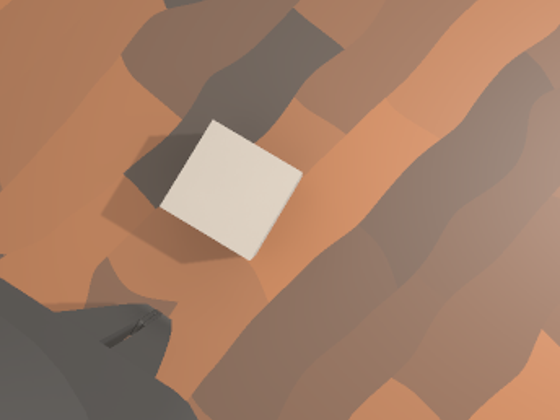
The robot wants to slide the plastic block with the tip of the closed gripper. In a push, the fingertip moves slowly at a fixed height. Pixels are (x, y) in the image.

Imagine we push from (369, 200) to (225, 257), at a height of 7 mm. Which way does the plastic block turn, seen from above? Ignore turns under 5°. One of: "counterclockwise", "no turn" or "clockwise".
clockwise
